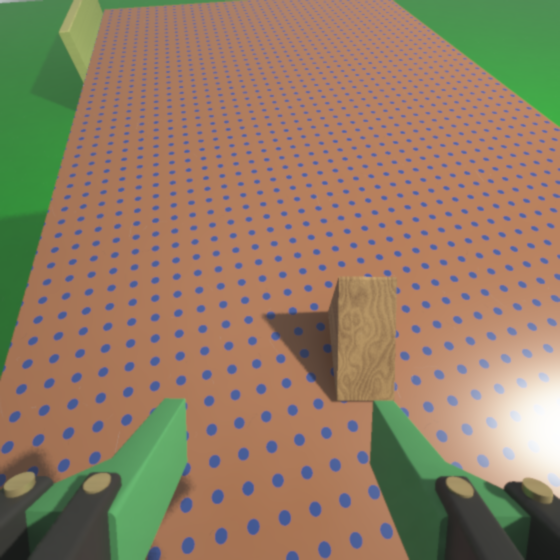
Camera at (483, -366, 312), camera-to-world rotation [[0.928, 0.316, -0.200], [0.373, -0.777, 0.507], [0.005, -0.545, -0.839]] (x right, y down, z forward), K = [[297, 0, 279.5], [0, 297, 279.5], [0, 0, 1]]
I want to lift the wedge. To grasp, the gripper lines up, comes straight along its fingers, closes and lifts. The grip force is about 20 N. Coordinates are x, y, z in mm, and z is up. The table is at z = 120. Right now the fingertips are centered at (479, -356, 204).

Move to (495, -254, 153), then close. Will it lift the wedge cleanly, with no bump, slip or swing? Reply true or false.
true

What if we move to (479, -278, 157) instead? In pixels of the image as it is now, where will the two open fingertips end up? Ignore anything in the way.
(277, 302) and (379, 304)

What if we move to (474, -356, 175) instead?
(195, 434) and (341, 436)

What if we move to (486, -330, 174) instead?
(248, 385) and (382, 386)
